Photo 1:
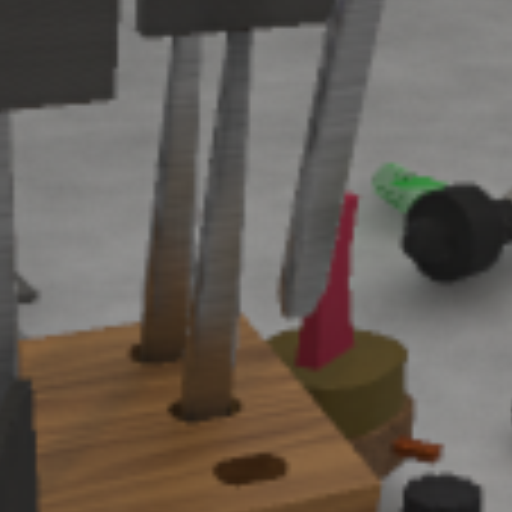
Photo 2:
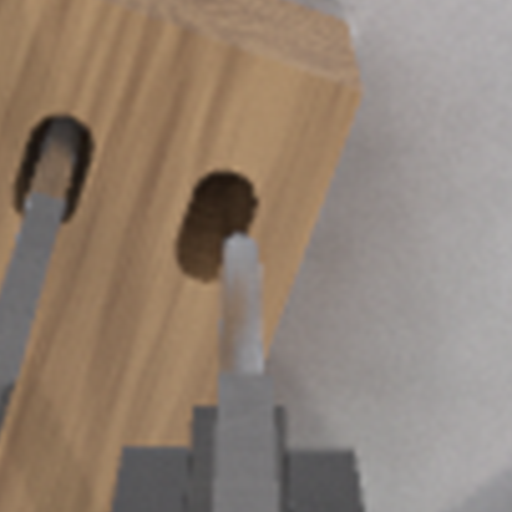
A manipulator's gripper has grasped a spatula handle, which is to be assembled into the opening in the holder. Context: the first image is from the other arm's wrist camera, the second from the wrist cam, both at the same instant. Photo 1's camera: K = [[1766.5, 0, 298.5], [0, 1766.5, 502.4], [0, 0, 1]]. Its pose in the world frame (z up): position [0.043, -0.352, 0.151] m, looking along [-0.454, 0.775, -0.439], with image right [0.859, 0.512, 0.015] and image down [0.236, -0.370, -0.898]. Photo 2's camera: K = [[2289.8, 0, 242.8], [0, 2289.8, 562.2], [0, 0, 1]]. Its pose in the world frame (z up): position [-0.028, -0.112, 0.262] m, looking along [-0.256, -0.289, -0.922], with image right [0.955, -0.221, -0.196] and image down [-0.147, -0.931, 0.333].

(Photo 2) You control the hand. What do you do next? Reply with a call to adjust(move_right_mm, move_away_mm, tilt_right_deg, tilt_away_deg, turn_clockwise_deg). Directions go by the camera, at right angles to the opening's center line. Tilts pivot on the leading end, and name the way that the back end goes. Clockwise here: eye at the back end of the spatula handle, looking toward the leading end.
adjust(-2.4, 3.3, 0, 5, 18)
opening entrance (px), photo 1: [250, 469]
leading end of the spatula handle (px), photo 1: [297, 314]
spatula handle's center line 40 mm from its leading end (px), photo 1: [349, 41]
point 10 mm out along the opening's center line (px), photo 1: [256, 414]
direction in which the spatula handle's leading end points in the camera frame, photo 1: [-0.17, 0.83, 0.54]
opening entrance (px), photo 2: [215, 226]
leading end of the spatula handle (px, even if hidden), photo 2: [240, 273]
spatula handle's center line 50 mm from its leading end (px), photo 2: [238, 418]
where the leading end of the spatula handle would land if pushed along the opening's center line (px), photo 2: [240, 194]
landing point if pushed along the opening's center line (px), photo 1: [277, 469]
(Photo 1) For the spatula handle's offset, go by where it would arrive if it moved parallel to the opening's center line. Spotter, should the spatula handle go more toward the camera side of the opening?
Yes
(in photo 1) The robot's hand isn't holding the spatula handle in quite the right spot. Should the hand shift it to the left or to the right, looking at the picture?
It should shift it to the left.
